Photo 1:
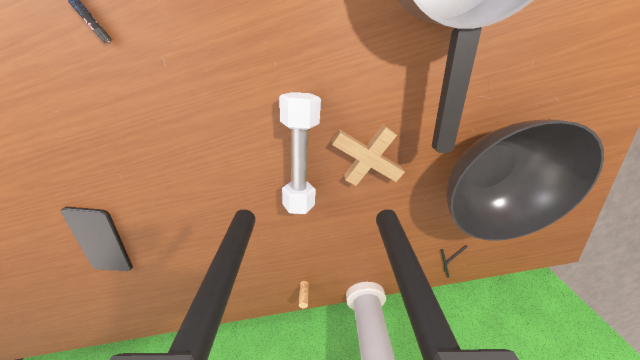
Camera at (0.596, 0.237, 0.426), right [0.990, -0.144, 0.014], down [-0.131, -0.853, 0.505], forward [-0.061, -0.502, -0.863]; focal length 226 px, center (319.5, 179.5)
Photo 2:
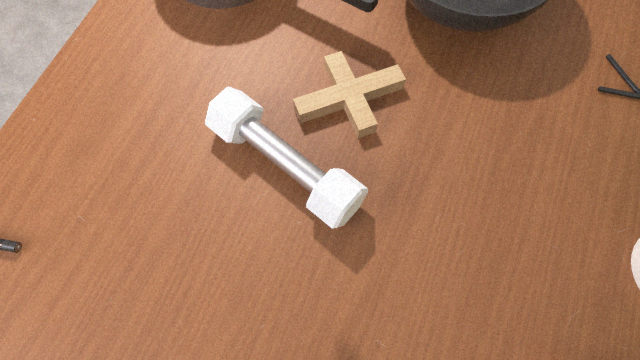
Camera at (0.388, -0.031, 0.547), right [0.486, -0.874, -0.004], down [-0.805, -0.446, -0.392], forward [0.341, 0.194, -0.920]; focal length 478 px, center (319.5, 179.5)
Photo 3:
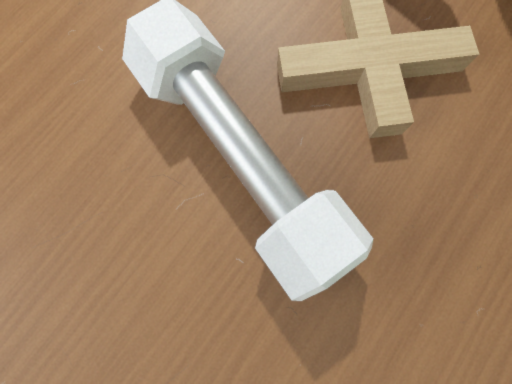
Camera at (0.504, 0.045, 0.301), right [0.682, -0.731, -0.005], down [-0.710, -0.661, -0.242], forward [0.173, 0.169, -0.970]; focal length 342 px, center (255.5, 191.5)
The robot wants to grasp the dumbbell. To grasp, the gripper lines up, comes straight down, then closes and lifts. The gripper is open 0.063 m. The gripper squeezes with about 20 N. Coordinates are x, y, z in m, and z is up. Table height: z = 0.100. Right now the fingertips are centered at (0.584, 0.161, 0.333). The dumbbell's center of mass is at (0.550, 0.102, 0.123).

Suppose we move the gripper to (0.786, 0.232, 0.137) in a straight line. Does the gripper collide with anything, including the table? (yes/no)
yes
